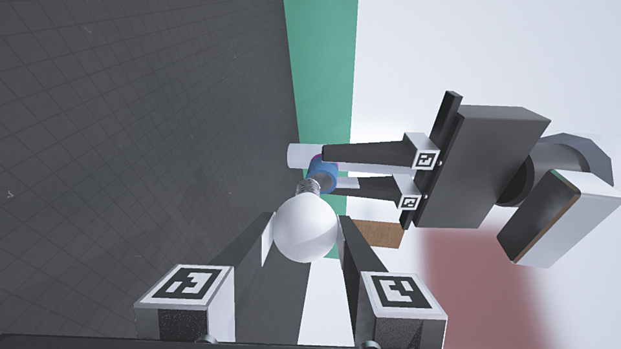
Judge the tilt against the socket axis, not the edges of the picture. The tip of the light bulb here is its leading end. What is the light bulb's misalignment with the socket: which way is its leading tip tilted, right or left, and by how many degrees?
Left, 6 degrees

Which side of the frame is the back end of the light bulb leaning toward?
Right

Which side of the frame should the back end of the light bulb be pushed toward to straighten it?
Left

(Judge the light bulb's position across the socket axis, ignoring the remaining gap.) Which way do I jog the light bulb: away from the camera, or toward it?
away

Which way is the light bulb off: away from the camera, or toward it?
toward

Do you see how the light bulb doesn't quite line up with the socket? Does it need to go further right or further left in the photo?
It needs to go further right.

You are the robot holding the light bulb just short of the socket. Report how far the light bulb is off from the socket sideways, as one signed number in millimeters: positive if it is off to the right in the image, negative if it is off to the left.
-8.3 mm

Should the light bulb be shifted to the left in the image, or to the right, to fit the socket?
It should be shifted to the right.

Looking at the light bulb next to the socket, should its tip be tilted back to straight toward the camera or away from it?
Its tip should be tilted back toward the camera.
